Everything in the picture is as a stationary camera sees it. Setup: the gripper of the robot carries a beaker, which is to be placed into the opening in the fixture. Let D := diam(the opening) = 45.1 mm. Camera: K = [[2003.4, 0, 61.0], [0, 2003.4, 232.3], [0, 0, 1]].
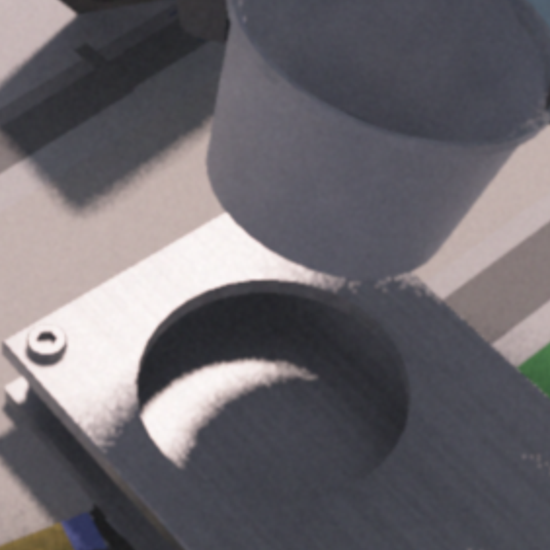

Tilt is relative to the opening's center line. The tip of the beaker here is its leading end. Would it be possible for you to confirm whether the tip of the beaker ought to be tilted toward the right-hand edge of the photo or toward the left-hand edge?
It ought to be tilted toward the right-hand edge.
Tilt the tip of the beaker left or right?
Right
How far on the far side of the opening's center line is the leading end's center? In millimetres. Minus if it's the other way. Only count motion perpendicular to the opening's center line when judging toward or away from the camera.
18.5
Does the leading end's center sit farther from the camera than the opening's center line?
yes
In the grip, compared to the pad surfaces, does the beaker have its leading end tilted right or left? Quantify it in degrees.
11 degrees left
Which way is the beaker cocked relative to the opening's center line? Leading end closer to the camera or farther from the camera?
closer
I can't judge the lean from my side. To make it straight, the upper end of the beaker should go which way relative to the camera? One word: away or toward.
toward
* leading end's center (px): [327, 187]
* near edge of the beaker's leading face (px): [322, 273]
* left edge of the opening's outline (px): [137, 368]
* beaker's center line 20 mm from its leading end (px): [369, 93]
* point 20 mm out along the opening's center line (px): [280, 310]
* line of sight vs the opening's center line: 36 degrees
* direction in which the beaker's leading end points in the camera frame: [-0.23, 0.70, 0.68]
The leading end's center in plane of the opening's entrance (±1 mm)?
no
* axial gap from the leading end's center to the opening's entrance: 29.3 mm
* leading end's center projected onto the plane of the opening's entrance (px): [312, 301]
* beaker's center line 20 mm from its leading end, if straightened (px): [338, 100]
